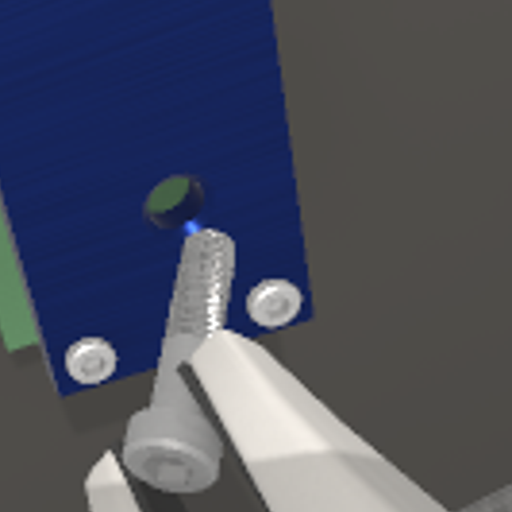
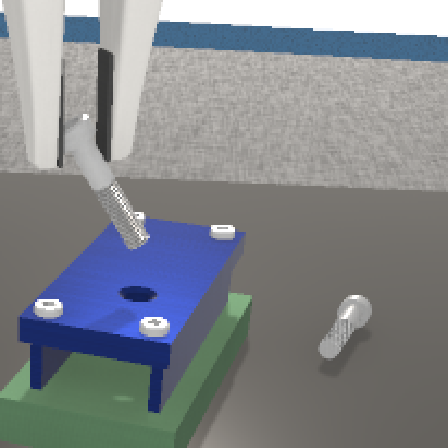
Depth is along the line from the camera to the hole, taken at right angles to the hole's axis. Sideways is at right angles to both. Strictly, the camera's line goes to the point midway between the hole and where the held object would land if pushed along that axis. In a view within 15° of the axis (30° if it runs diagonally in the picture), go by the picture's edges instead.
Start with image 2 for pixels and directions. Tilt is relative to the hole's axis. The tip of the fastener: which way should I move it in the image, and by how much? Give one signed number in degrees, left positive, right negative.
33°
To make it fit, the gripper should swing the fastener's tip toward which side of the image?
Left
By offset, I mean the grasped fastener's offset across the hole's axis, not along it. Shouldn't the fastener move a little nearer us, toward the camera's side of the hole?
Yes
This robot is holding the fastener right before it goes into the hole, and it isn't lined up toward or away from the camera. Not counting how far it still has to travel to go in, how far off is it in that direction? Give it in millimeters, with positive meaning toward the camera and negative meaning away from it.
-1.3 mm
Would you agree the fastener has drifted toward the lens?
No
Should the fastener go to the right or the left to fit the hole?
It should go to the right.
